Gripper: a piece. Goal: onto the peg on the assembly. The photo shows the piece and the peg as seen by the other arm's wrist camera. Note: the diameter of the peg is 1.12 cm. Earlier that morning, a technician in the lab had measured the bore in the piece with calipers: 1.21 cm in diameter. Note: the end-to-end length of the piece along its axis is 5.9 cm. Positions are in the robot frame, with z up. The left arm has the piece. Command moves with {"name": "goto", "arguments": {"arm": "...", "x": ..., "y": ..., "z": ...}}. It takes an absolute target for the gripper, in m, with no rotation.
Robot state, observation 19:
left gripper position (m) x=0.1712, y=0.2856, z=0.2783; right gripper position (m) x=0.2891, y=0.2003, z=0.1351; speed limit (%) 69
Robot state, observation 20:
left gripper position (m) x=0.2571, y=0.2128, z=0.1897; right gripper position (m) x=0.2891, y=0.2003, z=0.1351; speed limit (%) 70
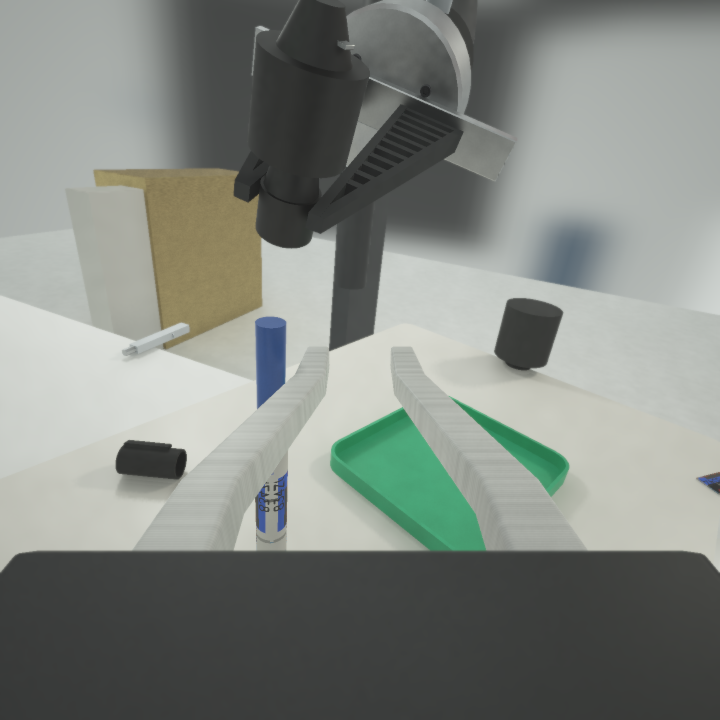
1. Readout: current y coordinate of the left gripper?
0.2128

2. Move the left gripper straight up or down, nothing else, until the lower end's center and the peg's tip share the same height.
{"name": "goto", "arguments": {"arm": "left", "x": 0.2571, "y": 0.2128, "z": 0.1564}}

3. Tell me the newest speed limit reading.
70%
